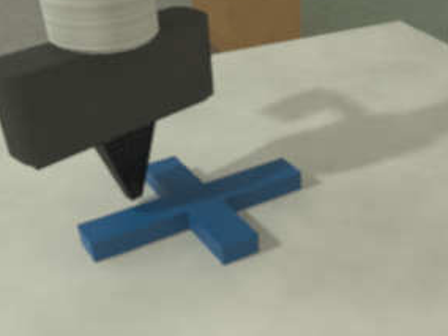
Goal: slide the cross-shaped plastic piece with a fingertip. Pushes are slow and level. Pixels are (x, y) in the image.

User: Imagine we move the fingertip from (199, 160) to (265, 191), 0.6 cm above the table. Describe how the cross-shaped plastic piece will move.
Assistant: It slides, and turns clockwise by about 20° (seen from above).
